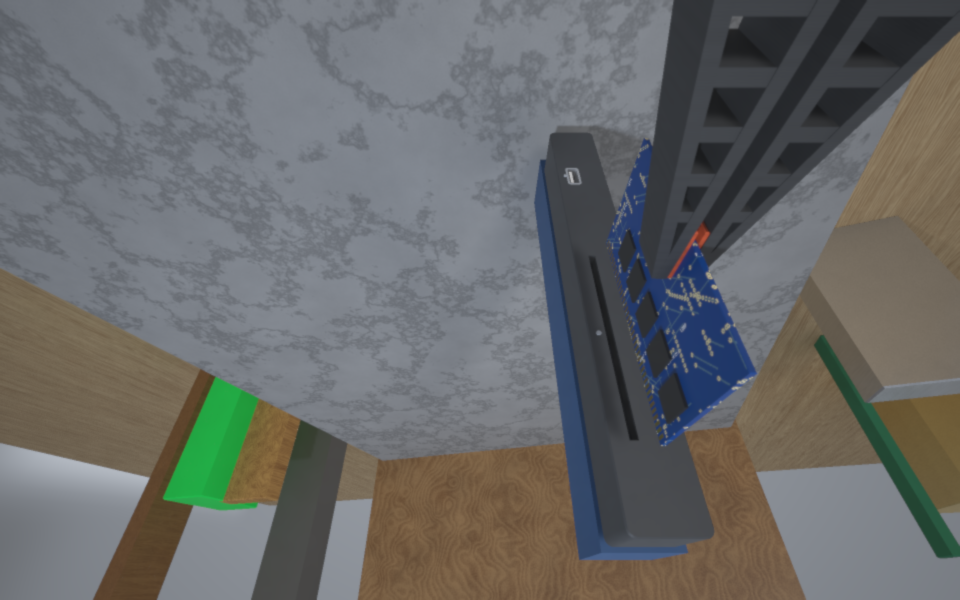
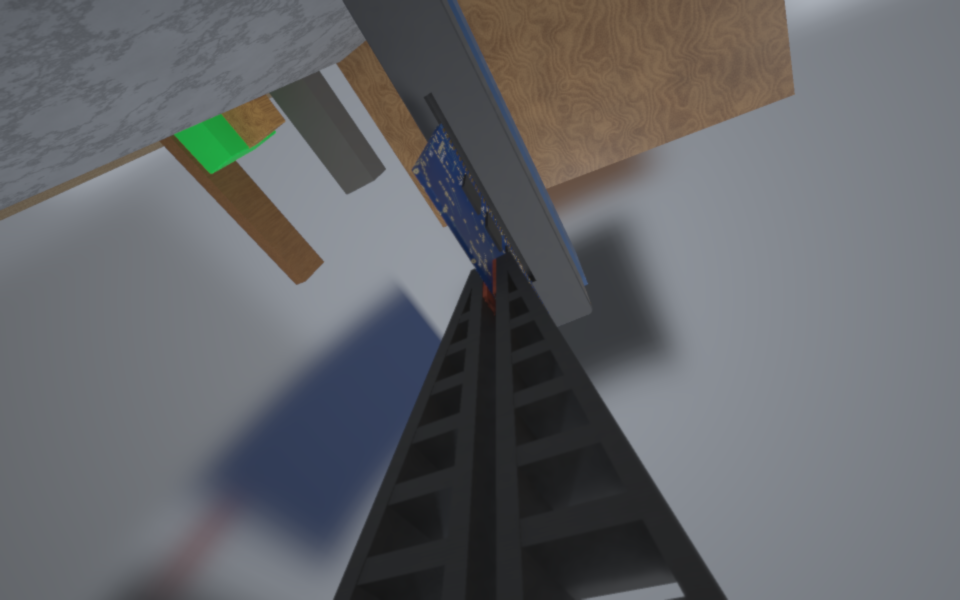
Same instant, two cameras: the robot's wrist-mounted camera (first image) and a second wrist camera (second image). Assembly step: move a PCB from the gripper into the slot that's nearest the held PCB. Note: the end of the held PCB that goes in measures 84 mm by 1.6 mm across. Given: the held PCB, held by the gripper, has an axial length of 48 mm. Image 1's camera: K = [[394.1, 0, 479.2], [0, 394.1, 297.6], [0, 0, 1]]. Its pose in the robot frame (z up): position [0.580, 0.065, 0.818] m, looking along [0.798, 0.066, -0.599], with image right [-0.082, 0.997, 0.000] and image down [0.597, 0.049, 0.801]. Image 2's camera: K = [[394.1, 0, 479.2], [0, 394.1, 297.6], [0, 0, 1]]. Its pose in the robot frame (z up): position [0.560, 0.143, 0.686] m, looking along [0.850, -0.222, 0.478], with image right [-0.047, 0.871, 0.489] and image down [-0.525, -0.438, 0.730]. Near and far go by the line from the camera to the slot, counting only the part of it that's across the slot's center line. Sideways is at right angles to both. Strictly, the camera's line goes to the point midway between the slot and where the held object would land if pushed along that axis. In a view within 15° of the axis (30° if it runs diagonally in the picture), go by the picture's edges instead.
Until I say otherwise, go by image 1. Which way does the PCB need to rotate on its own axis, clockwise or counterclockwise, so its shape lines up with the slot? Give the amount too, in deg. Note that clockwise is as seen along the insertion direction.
0°

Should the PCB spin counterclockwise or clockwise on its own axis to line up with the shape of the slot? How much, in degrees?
0°

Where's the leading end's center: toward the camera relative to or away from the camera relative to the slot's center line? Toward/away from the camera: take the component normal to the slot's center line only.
Toward
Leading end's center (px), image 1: [630, 326]
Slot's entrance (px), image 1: [609, 333]
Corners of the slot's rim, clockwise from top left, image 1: [588, 256], [595, 256], [638, 439], [629, 439]
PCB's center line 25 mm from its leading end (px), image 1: [655, 283]
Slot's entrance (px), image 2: [487, 200]
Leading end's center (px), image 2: [500, 232]
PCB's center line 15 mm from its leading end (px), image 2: [501, 250]
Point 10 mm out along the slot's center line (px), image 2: [487, 210]
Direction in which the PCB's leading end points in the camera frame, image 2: [0.02, -0.56, 0.83]
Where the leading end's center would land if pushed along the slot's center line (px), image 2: [499, 214]
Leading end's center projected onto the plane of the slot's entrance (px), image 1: [617, 349]
